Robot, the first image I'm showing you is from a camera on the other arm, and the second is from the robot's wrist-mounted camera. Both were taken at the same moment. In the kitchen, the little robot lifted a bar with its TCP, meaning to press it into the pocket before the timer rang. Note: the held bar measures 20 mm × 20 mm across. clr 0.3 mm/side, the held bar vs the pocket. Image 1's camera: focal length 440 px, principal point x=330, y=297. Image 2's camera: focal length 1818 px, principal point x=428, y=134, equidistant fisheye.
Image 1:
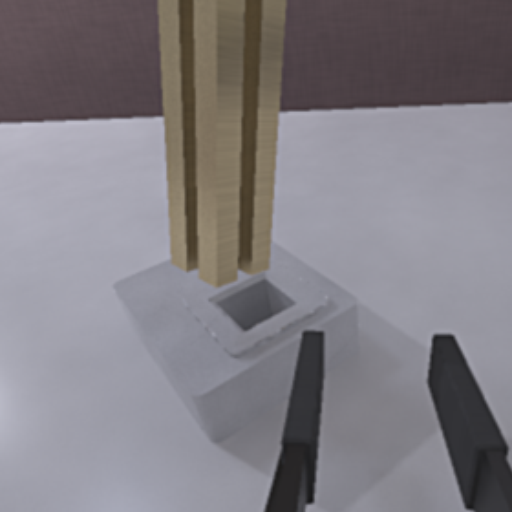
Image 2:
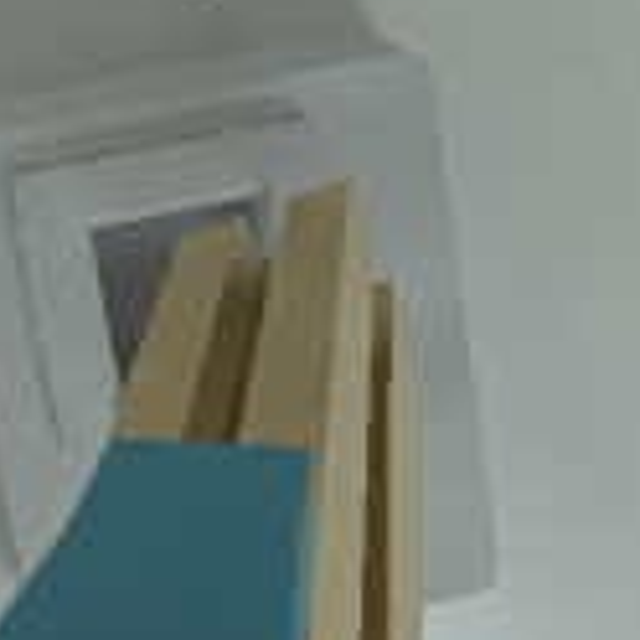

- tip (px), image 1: x=221, y=266
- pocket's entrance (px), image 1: x=254, y=299
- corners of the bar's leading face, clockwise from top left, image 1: x=170, y=263, x=225, y=248, x=269, y=269, x=216, y=288
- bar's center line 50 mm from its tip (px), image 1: x=222, y=78
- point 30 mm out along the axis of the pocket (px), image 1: x=237, y=220
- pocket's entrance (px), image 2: x=188, y=296
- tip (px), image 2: x=299, y=288
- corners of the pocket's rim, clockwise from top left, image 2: x=90, y=231, x=257, y=198, x=284, y=358, x=121, y=392
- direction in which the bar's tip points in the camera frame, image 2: [-0.02, -0.24, 0.97]
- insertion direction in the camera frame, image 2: [-0.28, -0.17, 0.94]
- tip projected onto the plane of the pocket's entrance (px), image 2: x=263, y=245
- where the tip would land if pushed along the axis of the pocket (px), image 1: x=235, y=319
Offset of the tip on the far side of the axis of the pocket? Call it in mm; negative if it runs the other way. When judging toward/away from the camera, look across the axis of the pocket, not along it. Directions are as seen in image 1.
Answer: -7.9
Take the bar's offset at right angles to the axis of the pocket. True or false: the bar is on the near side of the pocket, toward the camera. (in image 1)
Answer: True
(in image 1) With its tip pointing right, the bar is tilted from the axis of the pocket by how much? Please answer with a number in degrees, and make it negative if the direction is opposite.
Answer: -14
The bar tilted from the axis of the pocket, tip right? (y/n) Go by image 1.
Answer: no
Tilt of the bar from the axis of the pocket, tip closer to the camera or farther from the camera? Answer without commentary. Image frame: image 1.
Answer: closer
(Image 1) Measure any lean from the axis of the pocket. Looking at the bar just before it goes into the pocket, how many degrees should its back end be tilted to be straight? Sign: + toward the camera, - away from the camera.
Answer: +7°
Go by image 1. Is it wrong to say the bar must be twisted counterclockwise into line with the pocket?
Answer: Yes
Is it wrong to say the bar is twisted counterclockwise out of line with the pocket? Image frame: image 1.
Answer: No
